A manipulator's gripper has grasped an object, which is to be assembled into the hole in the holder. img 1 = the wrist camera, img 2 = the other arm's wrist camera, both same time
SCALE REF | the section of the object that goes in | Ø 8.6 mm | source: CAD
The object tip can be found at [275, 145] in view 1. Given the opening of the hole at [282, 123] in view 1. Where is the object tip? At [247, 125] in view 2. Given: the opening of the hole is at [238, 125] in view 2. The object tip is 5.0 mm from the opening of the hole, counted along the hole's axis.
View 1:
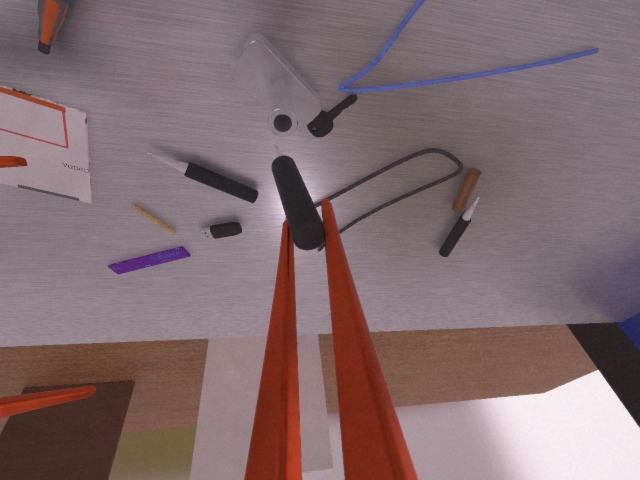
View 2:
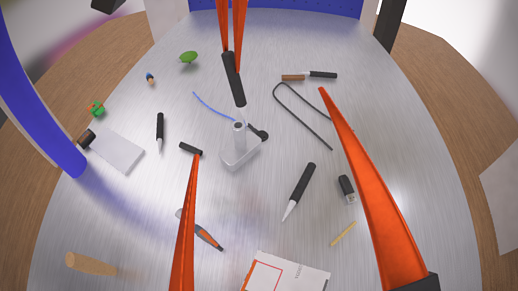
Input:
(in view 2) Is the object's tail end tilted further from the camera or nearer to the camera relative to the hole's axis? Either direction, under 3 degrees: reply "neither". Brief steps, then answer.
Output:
If it were straight, the object would be seen about 43° from end-on
It's seen about 52° from end-on
Its tail end leans 52 - 43 = 9° further from the camera, so its tip points nearer to the camera
Final answer: Further

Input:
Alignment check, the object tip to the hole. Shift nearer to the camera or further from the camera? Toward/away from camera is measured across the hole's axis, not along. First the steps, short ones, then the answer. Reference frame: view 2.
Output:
View 2: tip at [247, 125], hole at [238, 125]
View 1: tip at [275, 145], hole at [282, 123]
Let g be the gap along the axis, d the offset away from view 2's camera, and s the offset to the right in view 2
s ≈ 11.1 mm
In view 2 it looks -1.3 mm out along the axis: 0.69 g + 0.73 d - 0.02 s = -1.3
In view 1 it looks -5.4 mm across the axis (right is positive): 1.0 d + 0.07 s = -5.4
Solving: g = 5.0 mm, d = -6.2 mm
Final answer: Further

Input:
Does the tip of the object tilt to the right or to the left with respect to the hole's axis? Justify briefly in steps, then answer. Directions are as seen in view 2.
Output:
Tip at [247, 125]
50 mm back along its center line: [237, 89]
If it were straight, that would be at [244, 92]
The difference has a component of 7.3 px to the left
At about 0.95 px/mm, that's 7.3 / 0.95 = 7.7 mm
Its tail end leans asin(7.7 / 50) = 9° that way, so its tip points to the right
Final answer: Right

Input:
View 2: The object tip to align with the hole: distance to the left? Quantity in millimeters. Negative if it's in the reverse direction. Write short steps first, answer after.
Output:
Tip at [247, 125], hole at [238, 125]
Gap along the axis ≈ 5.0 mm
Pushed straight in, it lands at [247, 127]
Its miss has a component of 8.9 px to the right
Scale that way ≈ 0.81 px/mm
Offset = 8.9 / 0.81 = 11.0 mm
Final answer: 11.0
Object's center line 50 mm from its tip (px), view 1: [289, 183]
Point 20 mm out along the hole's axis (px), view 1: [283, 141]
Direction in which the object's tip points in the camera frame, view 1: [-0.25, -0.60, 0.76]
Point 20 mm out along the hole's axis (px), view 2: [236, 113]
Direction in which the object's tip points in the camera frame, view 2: [0.18, 0.69, 0.70]
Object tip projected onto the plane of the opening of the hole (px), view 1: [275, 141]

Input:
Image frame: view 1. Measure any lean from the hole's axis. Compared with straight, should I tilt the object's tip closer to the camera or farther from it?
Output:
Closer to the camera.

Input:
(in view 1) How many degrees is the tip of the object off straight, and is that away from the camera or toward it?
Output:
10°, away from the camera

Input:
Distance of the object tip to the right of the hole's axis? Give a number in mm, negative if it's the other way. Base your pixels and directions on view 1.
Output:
-5.0

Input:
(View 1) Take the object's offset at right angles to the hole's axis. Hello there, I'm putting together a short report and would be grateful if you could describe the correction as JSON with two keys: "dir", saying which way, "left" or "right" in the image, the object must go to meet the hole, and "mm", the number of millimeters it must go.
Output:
{"dir": "right", "mm": 5.0}
